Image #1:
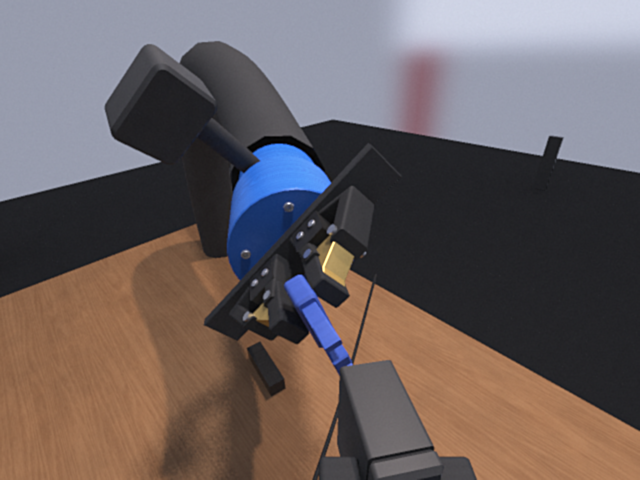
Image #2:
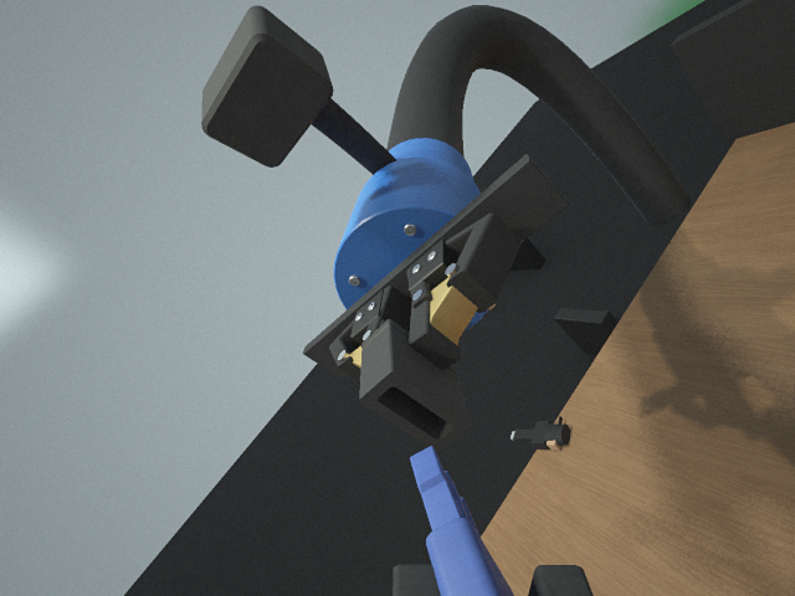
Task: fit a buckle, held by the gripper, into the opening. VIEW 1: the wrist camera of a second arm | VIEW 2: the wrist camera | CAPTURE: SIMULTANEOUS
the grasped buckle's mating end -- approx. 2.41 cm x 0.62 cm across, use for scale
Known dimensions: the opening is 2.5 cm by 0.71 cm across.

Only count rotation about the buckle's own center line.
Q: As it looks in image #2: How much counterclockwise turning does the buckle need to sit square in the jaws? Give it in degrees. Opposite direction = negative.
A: -26
